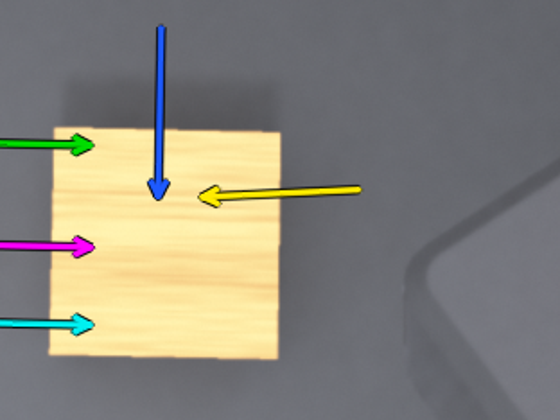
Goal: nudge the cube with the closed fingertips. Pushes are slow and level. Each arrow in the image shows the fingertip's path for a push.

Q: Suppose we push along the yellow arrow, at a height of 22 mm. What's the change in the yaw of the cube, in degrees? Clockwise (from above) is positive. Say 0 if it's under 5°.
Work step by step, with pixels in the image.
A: The push goes from [358, 189] to [202, 196].
In the image, it goes mostly left.
The center of mass is at [160, 248].
The push's line passes above the center of mass.
Pushing left, above the center of mass, turns it counterclockwise.
Answer: -25
